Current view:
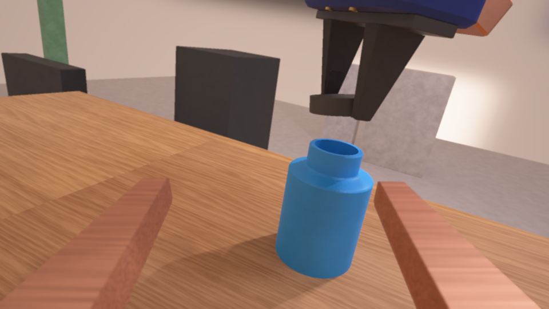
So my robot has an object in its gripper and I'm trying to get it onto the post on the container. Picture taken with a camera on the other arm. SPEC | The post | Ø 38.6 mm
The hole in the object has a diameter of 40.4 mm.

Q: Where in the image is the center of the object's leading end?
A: (341, 112)
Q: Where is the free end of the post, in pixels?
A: (336, 146)
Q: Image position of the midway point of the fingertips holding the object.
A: (342, 107)
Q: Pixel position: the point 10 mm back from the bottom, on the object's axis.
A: (342, 97)
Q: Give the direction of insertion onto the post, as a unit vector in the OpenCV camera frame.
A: [-0.14, 0.92, 0.35]
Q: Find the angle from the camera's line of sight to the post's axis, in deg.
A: 73
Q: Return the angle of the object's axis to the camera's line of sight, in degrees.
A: 83
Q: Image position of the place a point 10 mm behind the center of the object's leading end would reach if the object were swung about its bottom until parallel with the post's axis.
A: (344, 97)
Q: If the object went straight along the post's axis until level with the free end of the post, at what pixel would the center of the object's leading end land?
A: (333, 146)
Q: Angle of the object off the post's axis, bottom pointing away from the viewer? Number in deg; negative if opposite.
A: -4
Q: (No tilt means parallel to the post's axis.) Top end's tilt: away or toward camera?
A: away
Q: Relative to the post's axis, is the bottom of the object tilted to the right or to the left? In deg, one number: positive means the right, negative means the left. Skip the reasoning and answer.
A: 9
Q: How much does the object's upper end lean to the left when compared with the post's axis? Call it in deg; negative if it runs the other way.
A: 9
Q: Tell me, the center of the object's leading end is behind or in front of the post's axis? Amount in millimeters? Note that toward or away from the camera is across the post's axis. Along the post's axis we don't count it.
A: Unclear from this view: somewhere between 5.0 mm in front and 6.0 mm behind. I'd look again from closer, or from another side.
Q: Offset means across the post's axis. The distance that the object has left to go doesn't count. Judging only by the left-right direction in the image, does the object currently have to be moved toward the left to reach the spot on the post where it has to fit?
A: No
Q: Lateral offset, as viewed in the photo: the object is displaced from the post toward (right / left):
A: Left
